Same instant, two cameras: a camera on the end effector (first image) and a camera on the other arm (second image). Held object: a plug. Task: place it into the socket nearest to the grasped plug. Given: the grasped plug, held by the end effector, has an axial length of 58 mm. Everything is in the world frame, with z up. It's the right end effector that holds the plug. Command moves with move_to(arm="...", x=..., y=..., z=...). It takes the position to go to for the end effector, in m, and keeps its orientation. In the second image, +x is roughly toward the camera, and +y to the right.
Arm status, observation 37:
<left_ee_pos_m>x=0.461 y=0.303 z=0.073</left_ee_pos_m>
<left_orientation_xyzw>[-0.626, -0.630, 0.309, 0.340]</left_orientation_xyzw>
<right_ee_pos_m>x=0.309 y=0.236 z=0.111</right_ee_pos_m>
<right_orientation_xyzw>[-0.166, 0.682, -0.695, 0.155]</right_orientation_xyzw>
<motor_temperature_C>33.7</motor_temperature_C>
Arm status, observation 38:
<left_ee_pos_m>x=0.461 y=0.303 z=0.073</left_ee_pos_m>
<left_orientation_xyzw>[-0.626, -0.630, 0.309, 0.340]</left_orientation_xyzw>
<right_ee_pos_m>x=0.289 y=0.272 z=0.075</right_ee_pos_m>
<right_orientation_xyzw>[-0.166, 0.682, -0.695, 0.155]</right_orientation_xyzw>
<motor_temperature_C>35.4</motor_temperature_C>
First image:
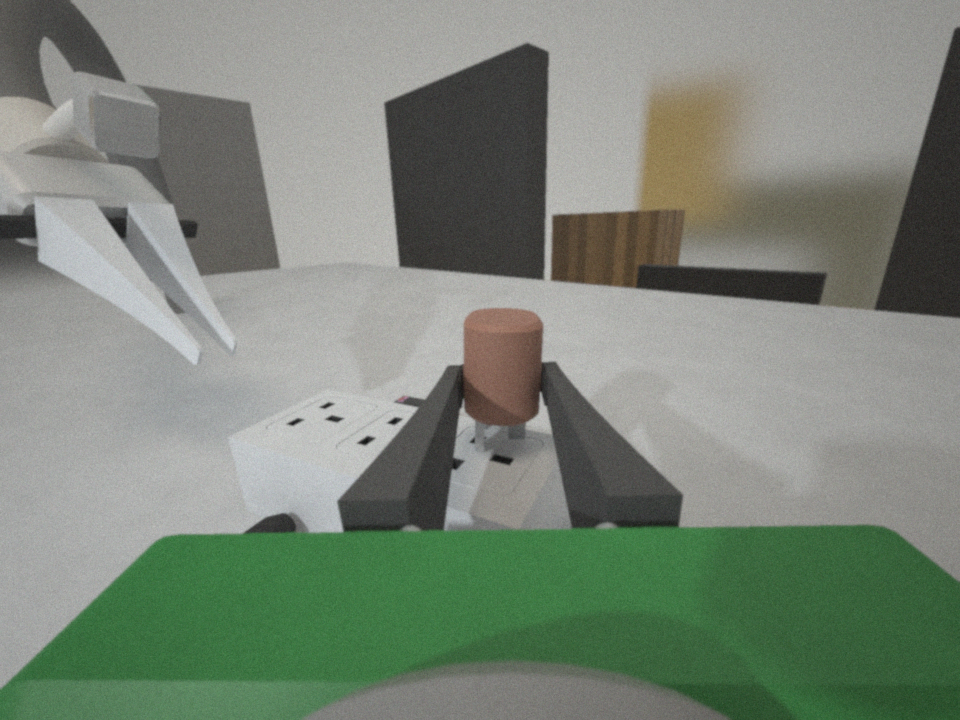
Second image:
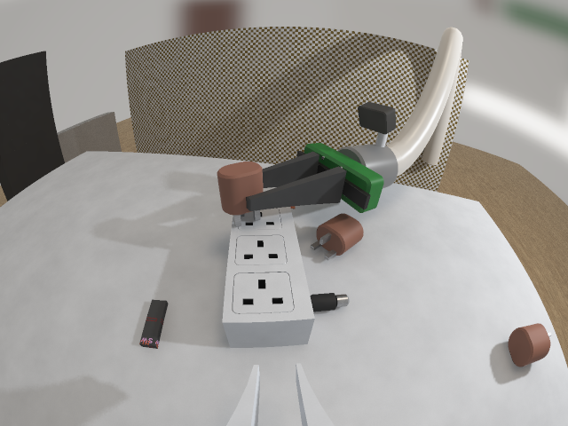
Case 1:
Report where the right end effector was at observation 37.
x=0.309 y=0.236 z=0.111
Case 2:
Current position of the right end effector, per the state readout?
x=0.289 y=0.272 z=0.075
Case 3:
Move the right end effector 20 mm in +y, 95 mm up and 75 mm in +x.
move_to(arm="right", x=0.364, y=0.292, z=0.170)
